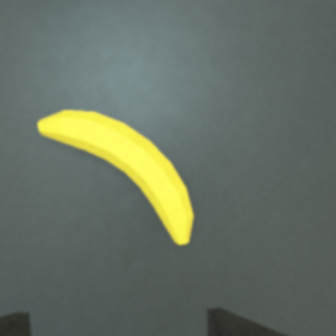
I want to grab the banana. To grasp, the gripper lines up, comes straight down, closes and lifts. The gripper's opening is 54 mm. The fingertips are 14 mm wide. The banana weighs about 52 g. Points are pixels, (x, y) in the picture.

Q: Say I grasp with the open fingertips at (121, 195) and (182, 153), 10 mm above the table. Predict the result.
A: It's held firmly, and lifts cleanly.
